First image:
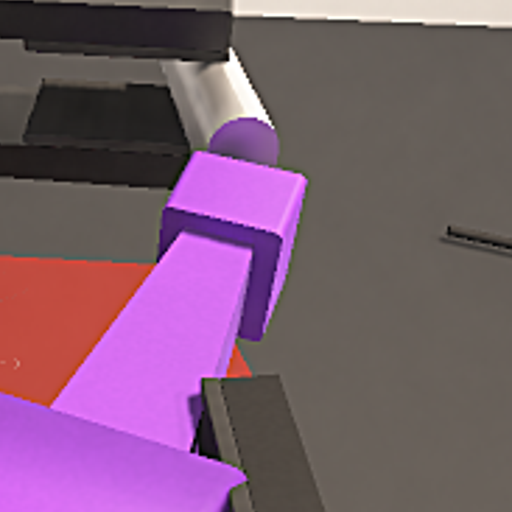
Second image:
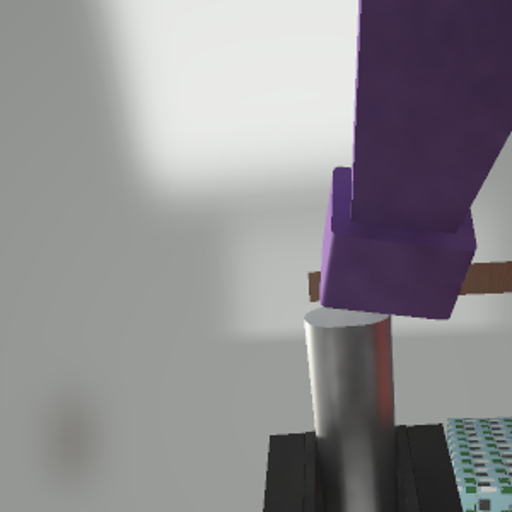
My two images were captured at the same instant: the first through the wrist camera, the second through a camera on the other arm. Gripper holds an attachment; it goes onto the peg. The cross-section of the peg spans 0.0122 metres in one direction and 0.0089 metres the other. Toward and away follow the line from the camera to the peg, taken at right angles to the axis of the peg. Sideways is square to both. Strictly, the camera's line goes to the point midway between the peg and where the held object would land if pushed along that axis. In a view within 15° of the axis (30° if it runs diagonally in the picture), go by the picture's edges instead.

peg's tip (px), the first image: (241, 162)
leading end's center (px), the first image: (240, 217)
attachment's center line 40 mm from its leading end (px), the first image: (133, 451)
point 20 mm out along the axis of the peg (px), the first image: (275, 239)
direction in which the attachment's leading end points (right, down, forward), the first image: [0.41, -0.67, 0.62]
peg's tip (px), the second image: (347, 314)
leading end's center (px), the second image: (383, 279)
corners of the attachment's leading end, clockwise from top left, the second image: (322, 239), (442, 253), (450, 322), (318, 308)
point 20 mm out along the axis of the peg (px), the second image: (336, 163)
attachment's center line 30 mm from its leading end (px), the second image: (442, 50)
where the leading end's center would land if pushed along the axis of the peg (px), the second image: (385, 312)
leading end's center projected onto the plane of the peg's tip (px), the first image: (233, 200)
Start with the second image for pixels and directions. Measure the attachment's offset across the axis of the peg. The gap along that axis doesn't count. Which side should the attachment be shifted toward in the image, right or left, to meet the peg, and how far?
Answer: Left, 5 mm
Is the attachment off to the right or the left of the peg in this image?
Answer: The right
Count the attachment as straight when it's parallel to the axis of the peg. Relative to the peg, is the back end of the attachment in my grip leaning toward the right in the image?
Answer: Yes
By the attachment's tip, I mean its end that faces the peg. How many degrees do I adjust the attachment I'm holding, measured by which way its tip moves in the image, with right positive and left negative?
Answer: 12.3°
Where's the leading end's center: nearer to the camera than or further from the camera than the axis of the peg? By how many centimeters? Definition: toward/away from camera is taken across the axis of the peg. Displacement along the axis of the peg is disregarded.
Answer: 0.0 cm
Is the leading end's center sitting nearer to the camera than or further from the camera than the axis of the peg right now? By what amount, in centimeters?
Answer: 0.0 cm
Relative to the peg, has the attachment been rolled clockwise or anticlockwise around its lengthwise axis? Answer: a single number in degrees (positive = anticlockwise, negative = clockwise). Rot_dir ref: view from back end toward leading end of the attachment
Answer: -0.8
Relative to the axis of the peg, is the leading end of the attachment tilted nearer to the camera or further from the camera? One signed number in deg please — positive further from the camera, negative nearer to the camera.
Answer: +24.5
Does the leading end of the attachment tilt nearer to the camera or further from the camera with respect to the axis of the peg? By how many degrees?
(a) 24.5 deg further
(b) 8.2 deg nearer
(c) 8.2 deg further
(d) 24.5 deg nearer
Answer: a
